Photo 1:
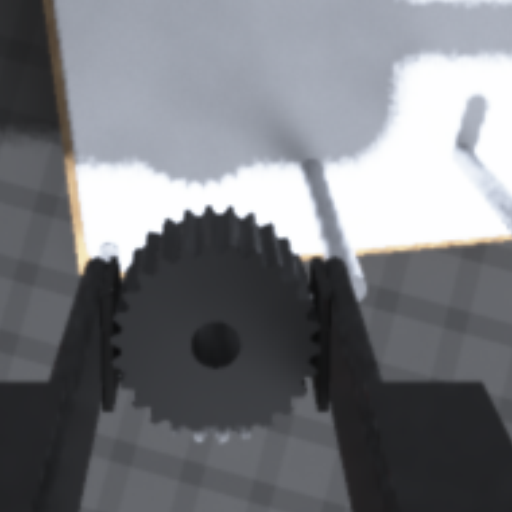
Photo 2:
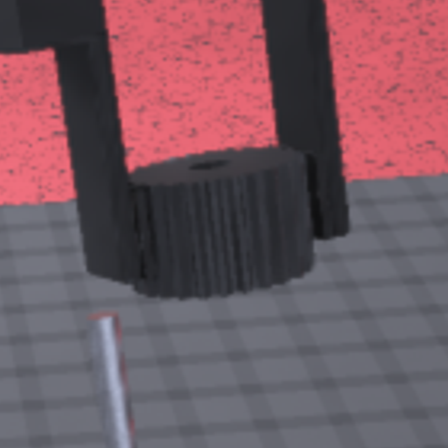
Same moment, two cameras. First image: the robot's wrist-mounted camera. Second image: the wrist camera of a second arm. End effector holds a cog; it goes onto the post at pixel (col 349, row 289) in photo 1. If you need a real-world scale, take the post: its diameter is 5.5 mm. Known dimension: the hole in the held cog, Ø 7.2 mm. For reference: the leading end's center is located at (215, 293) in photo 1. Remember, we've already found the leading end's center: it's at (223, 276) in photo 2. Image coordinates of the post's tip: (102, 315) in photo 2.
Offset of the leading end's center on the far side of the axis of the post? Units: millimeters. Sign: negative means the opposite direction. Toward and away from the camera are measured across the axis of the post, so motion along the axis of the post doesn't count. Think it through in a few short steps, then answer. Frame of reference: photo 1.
Photo 1: leading end at (215, 293), post at (349, 289)
Photo 2: leading end at (223, 276), post at (102, 315)
Let g be the gap along the axis, d the offset away from photo 1's camera, and s the offset to the right in photo 1
s ≈ -21.9 mm
In photo 1 it looks -5.4 mm out along the axis: 0.42 g + 0.89 d + 0.14 s = -5.4
In photo 2 it looks 3.4 mm out along the axis: 0.98 g + 0.18 d - 0.1 s = 3.4
Solving: g = 1.9 mm, d = -3.5 mm
So: -3.5
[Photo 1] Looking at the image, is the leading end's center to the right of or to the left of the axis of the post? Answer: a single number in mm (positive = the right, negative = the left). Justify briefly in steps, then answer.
Leading end at (215, 293), post at (349, 289)
Gap along the axis ≈ 1.9 mm
Pushed straight on, it lands at (215, 288)
Its miss has a component of 132.8 px to the left
Scale that way ≈ 6.07 px/mm
Offset = 132.8 / 6.07 = 21.9 mm
So: -21.9
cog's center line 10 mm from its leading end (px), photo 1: (215, 319)
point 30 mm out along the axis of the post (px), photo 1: (379, 381)
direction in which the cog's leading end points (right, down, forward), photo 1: [0.00, -0.16, 0.99]
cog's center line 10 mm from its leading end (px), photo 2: (216, 217)
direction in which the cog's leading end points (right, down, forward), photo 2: [0.16, 0.93, 0.33]
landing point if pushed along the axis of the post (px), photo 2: (224, 287)
